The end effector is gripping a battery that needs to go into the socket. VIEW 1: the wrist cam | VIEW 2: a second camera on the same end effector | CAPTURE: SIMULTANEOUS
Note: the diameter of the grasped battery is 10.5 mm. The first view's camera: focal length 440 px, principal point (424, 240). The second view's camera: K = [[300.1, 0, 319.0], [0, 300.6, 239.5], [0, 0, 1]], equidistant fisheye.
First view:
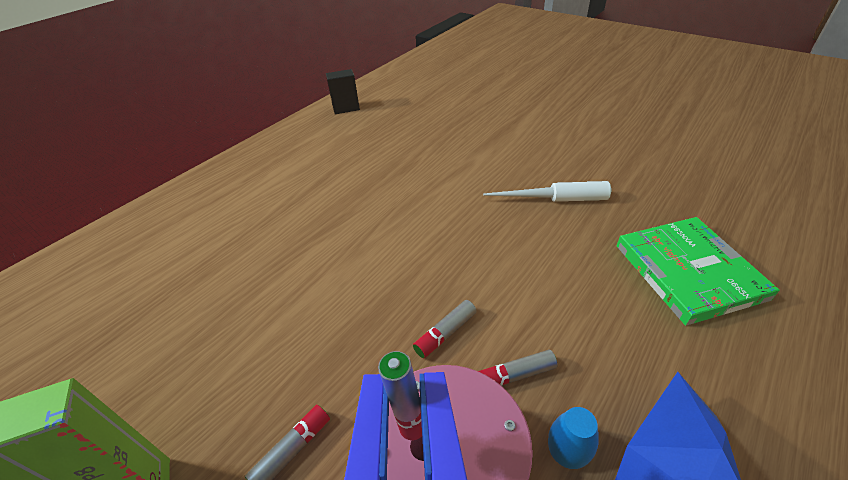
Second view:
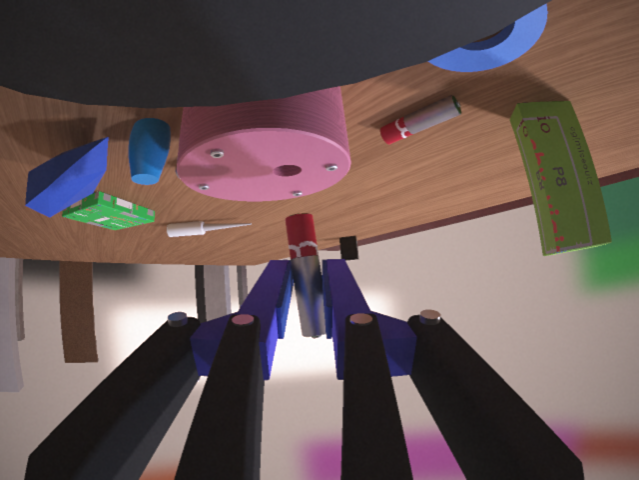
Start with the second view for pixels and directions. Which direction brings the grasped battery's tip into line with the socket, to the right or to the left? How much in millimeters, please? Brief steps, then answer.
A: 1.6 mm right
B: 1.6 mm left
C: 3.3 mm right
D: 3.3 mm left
Leading end at (298, 216), socket at (287, 170)
Gap along the axis ≈ 18.8 mm
Pushed straight in, it lands at (295, 170)
Its miss has a component of 8.4 px to the right
Scale that way ≈ 2.55 px/mm
Offset = 8.4 / 2.55 = 3.3 mm
Answer: D
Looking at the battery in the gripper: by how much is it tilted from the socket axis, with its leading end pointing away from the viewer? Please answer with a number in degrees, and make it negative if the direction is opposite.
-1
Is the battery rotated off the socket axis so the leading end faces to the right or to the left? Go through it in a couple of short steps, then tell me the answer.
Leading end at (298, 216)
30 mm back along its center line: (310, 296)
If it were straight, that would be at (304, 297)
The difference has a component of 5.6 px to the right
At about 2.76 px/mm, that's 5.6 / 2.76 = 2.0 mm
Its back end leans asin(2.0 / 30) = 4° that way, so its leading end points to the left
Answer: Left
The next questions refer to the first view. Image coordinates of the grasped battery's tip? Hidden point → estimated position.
(412, 426)
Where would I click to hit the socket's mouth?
(423, 446)
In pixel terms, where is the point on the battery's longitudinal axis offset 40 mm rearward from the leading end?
(396, 371)
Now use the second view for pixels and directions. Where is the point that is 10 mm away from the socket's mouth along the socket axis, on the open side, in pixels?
(288, 194)
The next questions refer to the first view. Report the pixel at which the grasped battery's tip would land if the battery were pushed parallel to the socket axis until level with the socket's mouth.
(415, 446)
